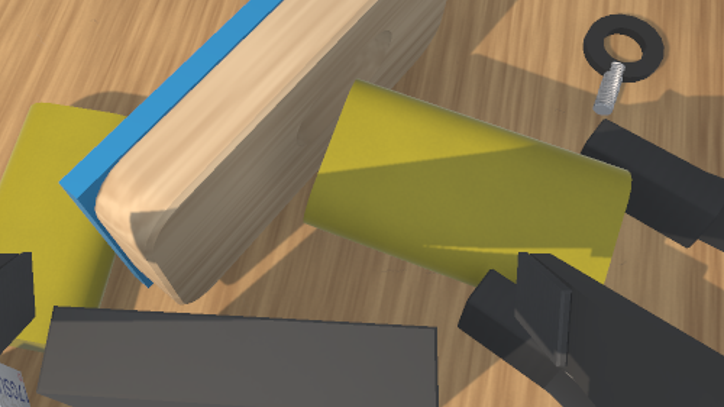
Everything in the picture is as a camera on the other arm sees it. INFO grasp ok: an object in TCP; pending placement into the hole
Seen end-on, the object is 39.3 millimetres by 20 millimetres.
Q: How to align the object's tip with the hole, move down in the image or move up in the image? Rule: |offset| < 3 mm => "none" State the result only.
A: up
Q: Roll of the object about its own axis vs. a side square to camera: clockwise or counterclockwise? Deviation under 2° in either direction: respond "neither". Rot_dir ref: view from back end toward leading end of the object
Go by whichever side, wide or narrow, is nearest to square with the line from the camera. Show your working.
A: Across its leading end, its midline runs from x=303, y=221 to x=357, y=81
Square to the camera, that would run from x=304, y=222 to x=357, y=77
So it's rolled about 14° clockwise
So: clockwise
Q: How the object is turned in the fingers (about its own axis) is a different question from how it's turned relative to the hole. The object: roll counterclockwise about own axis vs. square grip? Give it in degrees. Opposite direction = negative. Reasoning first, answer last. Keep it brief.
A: Across its leading end, its midline runs from x=303, y=221 to x=357, y=81
Square in the fingers, that would run from x=303, y=216 to x=355, y=90
So it's rolled about 15° counterclockwise
So: 15
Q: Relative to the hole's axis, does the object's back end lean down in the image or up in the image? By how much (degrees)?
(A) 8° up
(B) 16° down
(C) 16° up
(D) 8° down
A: C
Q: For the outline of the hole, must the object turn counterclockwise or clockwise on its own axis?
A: clockwise
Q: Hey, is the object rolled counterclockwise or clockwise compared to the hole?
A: counterclockwise
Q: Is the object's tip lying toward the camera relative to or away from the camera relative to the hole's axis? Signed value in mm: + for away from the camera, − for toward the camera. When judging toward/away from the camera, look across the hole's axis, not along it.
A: -7.6
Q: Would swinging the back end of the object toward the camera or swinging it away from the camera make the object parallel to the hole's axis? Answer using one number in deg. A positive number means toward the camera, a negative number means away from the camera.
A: 11
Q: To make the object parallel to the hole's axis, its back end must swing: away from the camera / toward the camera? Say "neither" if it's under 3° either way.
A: toward
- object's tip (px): x=330, y=150
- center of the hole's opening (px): x=345, y=88
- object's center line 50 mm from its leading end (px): x=524, y=219
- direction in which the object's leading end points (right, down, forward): [-0.93, -0.34, 0.14]
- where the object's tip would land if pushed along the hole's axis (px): x=304, y=131
